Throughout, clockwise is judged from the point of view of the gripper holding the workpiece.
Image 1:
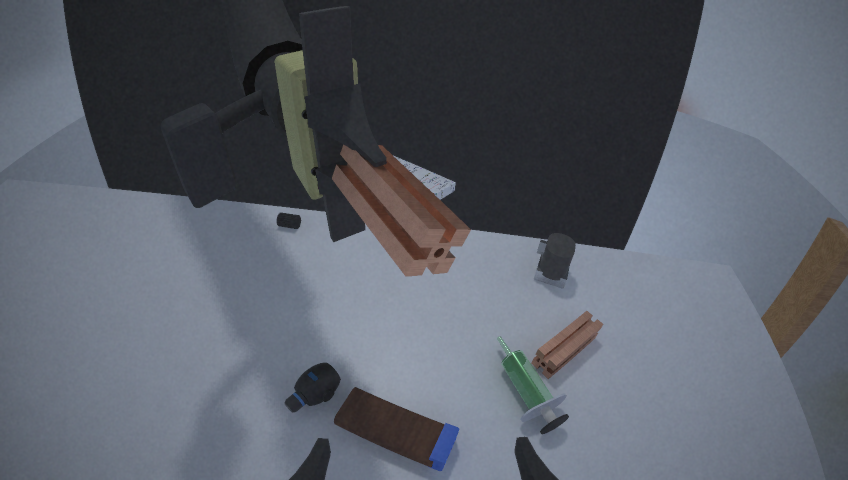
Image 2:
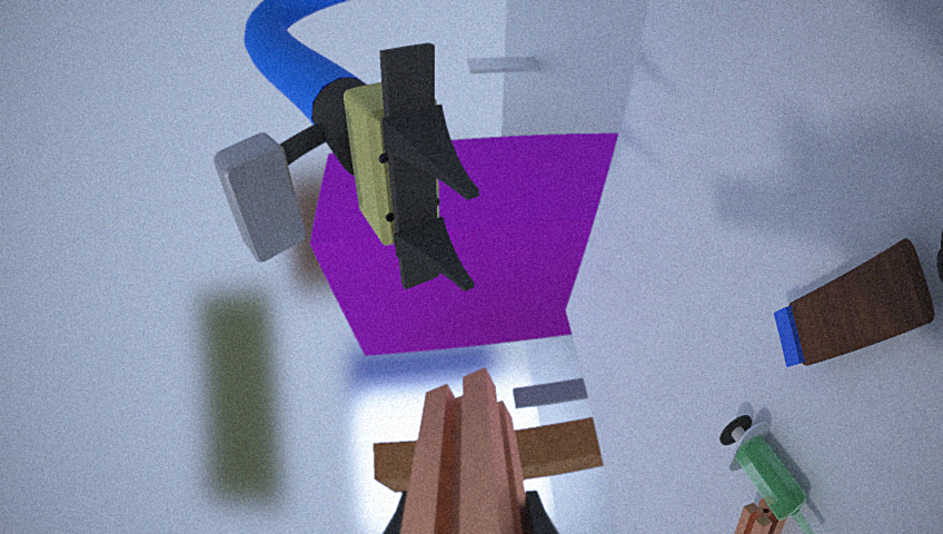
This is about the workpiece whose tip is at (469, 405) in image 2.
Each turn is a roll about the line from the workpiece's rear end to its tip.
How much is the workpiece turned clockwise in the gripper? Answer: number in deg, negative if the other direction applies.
-26
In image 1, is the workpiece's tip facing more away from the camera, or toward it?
Toward
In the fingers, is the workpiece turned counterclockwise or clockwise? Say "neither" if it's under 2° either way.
Counterclockwise
